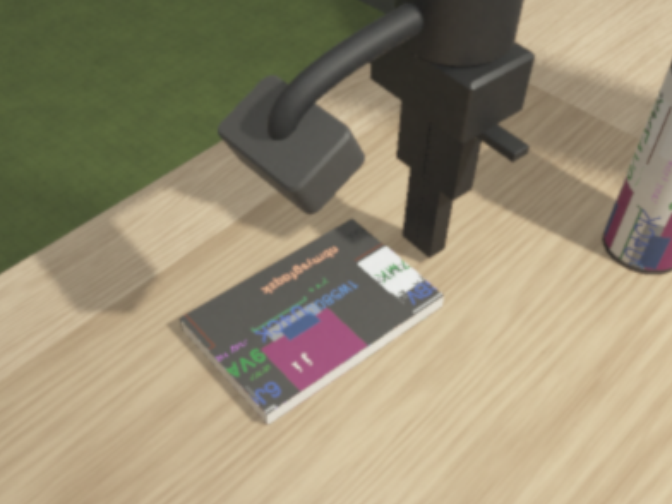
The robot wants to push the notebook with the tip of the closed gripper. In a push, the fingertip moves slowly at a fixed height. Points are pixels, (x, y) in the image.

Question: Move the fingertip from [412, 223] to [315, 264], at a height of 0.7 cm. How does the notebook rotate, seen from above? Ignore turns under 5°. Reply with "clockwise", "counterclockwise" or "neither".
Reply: counterclockwise
